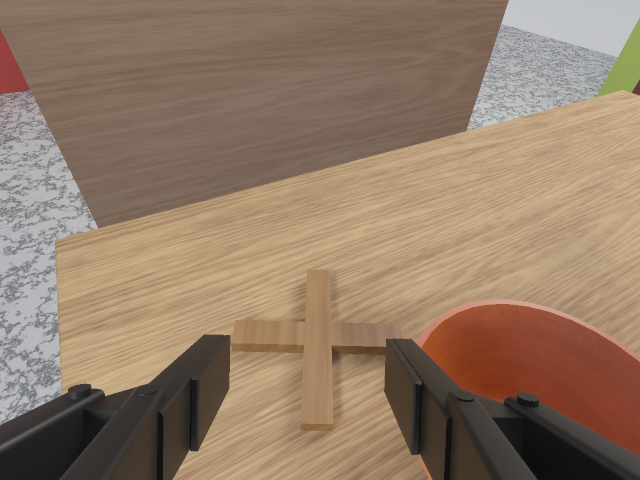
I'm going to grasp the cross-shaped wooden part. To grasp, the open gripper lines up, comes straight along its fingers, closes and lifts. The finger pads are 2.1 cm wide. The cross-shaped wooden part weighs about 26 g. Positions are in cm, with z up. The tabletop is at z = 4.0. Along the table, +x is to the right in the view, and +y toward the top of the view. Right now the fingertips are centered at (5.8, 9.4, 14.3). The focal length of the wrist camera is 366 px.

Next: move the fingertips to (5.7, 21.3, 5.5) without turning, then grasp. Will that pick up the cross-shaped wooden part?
Yes.

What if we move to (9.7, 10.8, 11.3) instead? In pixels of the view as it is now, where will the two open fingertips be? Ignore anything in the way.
(329, 367) and (454, 369)

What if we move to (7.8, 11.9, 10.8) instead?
(289, 351) and (407, 353)
